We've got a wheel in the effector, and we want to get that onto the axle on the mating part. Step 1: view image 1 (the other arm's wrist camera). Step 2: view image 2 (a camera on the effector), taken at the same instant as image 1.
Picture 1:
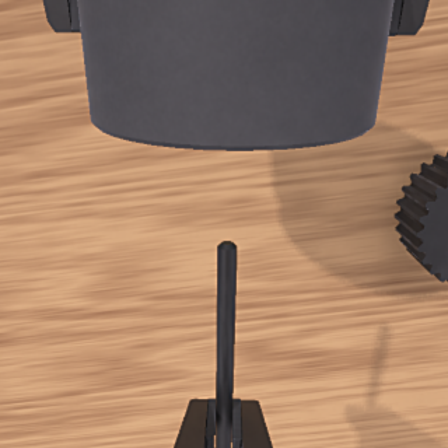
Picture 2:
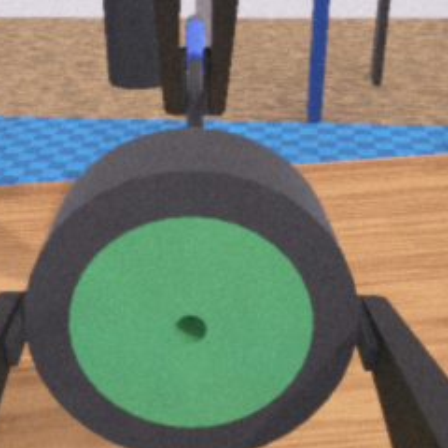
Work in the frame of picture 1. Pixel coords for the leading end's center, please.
(232, 120)

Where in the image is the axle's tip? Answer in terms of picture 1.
(227, 242)

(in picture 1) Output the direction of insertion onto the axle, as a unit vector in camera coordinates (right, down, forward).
[-0.01, 0.86, 0.50]

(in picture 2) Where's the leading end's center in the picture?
(191, 263)

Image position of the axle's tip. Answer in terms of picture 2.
(194, 152)

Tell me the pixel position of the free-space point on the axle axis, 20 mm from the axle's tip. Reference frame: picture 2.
(194, 195)

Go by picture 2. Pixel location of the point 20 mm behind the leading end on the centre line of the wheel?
(190, 323)

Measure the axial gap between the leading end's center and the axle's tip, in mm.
17.5 mm

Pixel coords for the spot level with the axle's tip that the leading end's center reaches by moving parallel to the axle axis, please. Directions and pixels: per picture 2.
(191, 220)

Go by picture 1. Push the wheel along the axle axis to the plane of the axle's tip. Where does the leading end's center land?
(230, 219)

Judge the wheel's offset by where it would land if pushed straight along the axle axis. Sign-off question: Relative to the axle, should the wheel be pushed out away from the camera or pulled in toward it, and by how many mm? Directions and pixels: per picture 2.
In toward the camera, 13.8 mm

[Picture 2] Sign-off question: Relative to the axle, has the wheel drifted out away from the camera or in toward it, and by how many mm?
Out away from the camera, 13.8 mm

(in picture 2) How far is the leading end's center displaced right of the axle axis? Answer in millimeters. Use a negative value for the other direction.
-0.5

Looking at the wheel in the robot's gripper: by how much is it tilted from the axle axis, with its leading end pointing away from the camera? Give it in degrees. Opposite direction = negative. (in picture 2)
2.8

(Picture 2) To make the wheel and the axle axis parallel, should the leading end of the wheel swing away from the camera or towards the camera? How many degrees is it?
towards, 2.8°

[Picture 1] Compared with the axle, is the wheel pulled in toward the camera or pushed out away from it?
Pushed out

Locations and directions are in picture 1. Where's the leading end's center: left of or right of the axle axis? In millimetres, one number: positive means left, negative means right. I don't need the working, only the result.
-0.4

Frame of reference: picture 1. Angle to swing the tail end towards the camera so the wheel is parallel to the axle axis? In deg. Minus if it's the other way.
-2.8

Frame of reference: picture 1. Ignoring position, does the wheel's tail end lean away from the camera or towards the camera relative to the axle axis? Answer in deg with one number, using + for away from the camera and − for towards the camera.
-2.8
